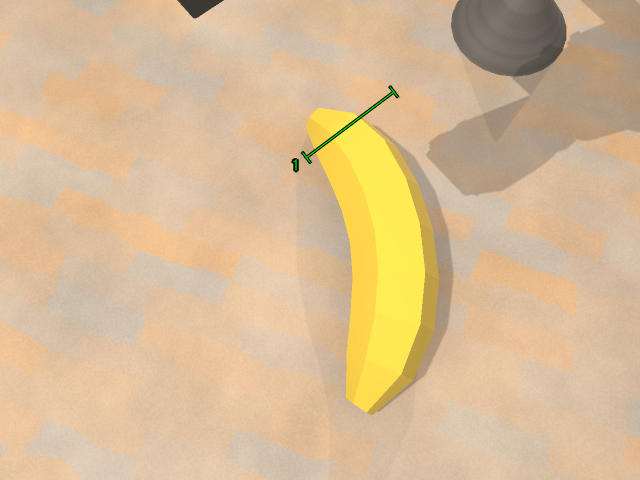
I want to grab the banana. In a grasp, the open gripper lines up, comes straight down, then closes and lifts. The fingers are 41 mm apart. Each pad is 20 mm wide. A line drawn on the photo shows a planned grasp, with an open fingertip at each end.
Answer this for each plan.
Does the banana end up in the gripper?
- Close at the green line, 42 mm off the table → No
